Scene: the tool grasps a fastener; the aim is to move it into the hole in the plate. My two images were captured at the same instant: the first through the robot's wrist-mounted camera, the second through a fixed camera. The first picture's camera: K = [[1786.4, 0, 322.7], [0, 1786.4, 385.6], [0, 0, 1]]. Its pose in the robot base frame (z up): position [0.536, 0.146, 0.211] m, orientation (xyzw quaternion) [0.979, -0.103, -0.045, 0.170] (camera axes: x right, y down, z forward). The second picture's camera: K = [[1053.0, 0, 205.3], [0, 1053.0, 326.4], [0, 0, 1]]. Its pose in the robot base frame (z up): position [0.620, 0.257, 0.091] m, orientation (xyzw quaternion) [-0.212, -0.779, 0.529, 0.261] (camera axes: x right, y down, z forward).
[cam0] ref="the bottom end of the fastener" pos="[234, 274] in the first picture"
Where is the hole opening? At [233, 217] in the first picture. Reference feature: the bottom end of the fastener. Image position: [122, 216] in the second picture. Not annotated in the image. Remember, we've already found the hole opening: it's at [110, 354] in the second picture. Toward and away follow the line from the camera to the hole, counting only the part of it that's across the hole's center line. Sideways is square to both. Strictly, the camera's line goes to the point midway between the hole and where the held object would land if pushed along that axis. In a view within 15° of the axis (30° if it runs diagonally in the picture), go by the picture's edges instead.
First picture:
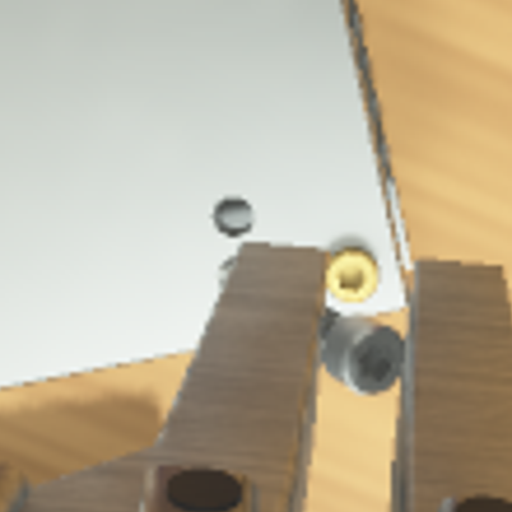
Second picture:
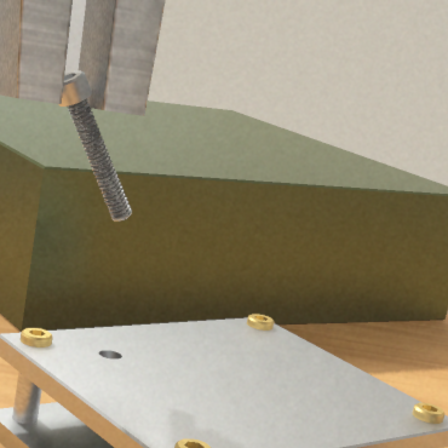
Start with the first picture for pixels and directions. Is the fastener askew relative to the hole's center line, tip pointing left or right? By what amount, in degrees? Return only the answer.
29° left
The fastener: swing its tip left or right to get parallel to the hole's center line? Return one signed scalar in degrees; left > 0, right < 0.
-29
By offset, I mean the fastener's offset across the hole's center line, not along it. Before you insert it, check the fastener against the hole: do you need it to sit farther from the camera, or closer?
Farther
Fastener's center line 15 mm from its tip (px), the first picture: [307, 319]
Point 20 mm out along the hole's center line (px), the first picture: [213, 267]
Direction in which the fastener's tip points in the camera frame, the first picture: [-0.47, -0.32, 0.82]
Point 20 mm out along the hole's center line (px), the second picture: [126, 256]
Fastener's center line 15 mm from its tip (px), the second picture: [92, 142]
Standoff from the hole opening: 28.1 mm
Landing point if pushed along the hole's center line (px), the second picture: [99, 357]
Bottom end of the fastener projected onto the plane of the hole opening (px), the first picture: [260, 202]
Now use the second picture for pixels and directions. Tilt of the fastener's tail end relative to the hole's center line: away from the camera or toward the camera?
Toward
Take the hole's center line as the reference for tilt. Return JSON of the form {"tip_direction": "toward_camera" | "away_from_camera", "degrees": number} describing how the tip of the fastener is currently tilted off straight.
{"tip_direction": "away_from_camera", "degrees": 13}
